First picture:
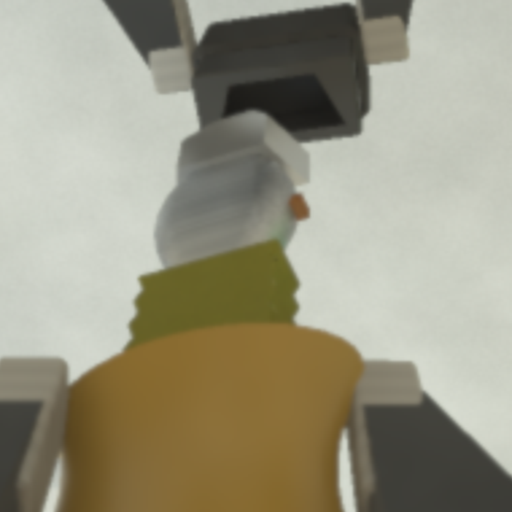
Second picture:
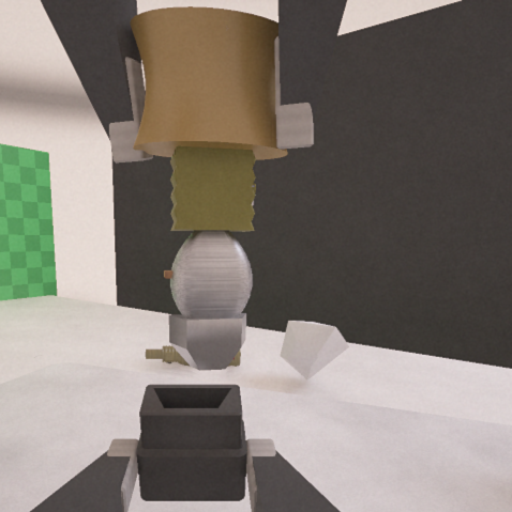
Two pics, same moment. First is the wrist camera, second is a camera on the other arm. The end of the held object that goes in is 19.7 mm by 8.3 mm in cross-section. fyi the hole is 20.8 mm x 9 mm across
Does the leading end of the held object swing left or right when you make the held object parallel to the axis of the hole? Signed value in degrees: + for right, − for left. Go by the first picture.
5

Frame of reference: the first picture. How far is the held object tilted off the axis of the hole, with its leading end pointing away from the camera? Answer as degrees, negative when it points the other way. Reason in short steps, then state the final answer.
If it were straight, the held object would be seen about 22° from end-on
It's seen about 35° from end-on
Its tail end leans 35 - 22 = 13° away from the camera, so its leading end points toward the camera
Answer: -13

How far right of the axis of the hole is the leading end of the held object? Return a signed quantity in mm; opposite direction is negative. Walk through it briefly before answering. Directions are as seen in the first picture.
Leading end at (237, 126), hole at (276, 106)
Gap along the axis ≈ 9.4 mm
Pushed straight in, it lands at (244, 105)
Its miss has a component of 31.2 px left
Scale that way ≈ 6.42 px/mm
Offset = 31.2 / 6.42 = 4.9 mm
Answer: -4.9

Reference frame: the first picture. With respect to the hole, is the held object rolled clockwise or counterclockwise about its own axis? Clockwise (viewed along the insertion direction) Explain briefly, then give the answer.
Across its leading end, its midline runs from (209, 135) to (266, 118)
Matched to the hole, that would run from (207, 130) to (268, 122)
So it's rolled about 11° counterclockwise
Answer: Counterclockwise
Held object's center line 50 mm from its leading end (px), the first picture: (206, 391)
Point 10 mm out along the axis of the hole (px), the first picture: (271, 129)
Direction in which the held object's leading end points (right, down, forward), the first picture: [0.04, -0.51, 0.86]
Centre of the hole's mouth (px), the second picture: (191, 397)
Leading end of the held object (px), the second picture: (211, 367)
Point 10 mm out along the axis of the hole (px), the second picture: (191, 363)
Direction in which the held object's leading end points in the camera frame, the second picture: [-0.01, 0.99, 0.17]
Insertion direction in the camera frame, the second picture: [0.00, 0.92, 0.40]
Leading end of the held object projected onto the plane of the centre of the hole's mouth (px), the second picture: (211, 399)

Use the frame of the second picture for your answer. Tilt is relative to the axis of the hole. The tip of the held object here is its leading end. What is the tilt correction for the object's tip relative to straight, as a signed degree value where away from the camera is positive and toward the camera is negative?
+14°
